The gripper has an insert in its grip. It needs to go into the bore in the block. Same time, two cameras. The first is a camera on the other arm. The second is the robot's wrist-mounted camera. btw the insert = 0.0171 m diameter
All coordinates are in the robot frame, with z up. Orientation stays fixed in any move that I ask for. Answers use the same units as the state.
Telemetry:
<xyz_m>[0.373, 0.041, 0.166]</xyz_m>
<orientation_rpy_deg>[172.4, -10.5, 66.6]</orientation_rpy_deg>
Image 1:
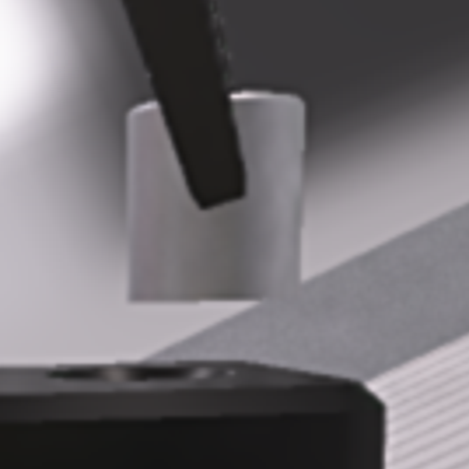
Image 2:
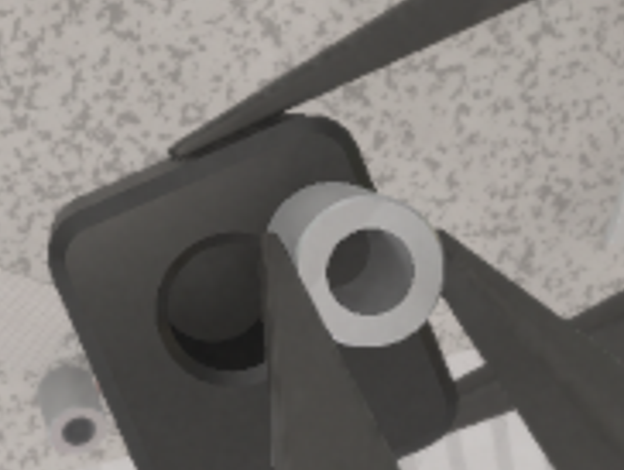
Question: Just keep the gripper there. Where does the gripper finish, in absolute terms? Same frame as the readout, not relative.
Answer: [0.373, 0.041, 0.166]
